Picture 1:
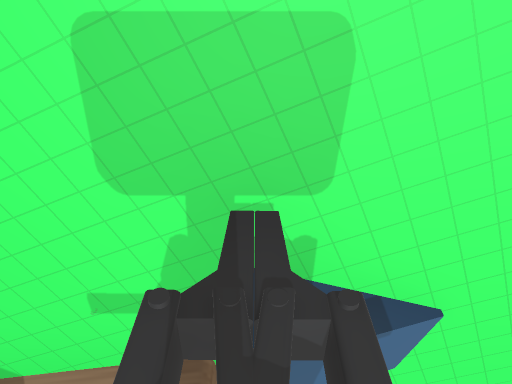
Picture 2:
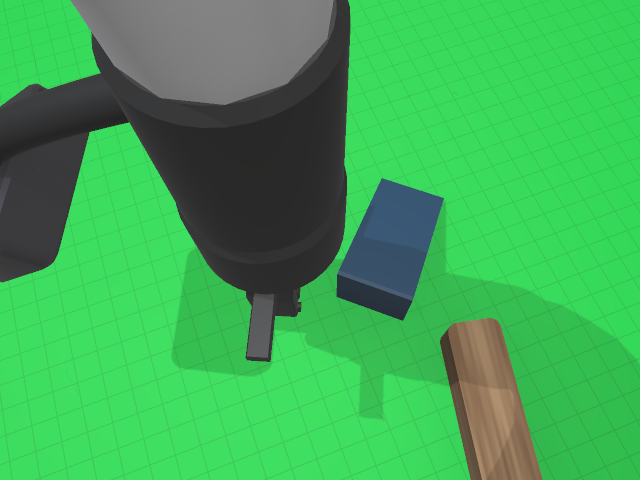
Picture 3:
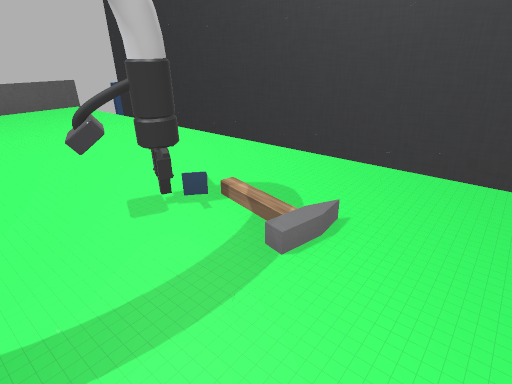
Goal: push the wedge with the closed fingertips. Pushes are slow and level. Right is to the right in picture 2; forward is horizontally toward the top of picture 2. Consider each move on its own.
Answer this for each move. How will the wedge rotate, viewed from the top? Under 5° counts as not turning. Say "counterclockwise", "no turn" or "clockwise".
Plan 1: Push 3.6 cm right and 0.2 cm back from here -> counterclockwise
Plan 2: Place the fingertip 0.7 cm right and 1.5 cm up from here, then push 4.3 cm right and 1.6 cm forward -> counterclockwise
